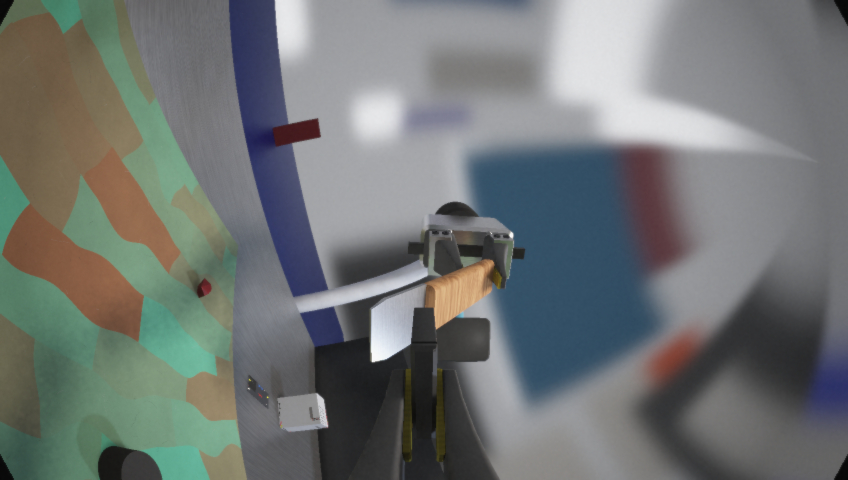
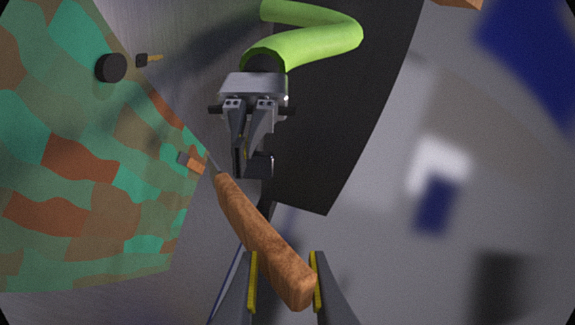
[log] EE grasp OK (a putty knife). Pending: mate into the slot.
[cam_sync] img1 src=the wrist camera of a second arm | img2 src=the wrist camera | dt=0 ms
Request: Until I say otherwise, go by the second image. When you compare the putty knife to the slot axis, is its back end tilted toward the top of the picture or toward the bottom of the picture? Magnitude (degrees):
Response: 0 deg
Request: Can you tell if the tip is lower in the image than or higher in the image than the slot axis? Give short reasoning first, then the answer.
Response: Tip at [209, 167], slot at [237, 163]
Gap along the axis ≈ 13.9 mm
Pushed straight in, it lands at [214, 159]
Its miss has a component of 3.7 px toward the top of the picture
Scale that way ≈ 1.12 px/mm
Offset = 3.7 / 1.12 = 3.3 mm
Answer: Higher
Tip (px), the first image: [370, 336]
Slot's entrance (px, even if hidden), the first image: [423, 350]
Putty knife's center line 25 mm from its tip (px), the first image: [410, 317]
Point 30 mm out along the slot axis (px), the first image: [423, 315]
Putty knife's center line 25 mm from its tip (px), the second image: [218, 181]
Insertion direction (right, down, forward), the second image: [-0.02, -0.42, 0.91]
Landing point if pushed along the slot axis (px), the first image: [363, 355]
